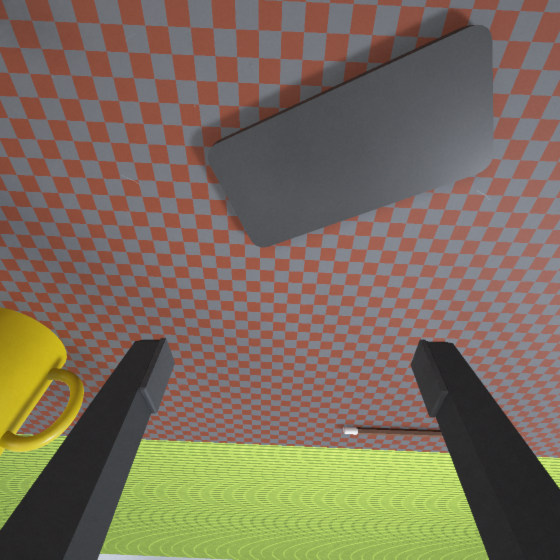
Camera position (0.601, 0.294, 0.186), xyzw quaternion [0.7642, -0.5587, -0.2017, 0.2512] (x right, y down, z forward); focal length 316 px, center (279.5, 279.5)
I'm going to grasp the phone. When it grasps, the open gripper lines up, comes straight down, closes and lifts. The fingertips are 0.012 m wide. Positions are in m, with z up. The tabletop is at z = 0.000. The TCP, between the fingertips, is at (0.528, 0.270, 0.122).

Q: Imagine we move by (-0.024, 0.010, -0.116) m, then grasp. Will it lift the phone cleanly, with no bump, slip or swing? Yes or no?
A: No
